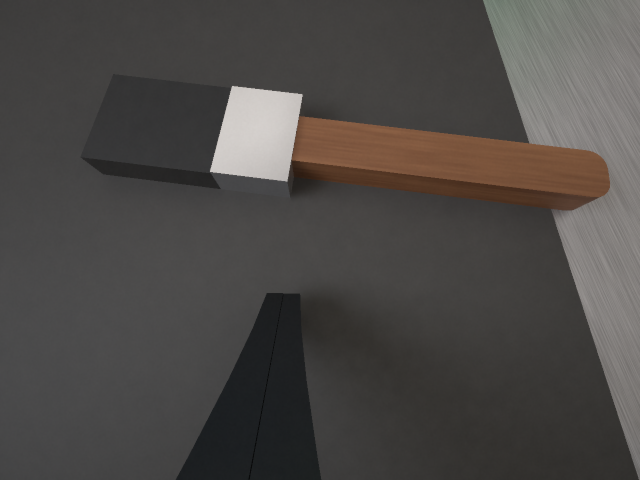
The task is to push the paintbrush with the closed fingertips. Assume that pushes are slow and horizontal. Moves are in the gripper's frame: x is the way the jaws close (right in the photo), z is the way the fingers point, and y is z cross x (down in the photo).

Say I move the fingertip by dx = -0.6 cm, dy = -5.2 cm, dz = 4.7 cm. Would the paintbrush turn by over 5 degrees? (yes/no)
yes

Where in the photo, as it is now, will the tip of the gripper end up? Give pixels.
(278, 120)

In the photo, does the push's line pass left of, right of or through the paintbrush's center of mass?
Left of it

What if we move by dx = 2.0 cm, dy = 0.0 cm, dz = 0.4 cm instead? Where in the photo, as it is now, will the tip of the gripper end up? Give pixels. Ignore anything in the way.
(345, 301)
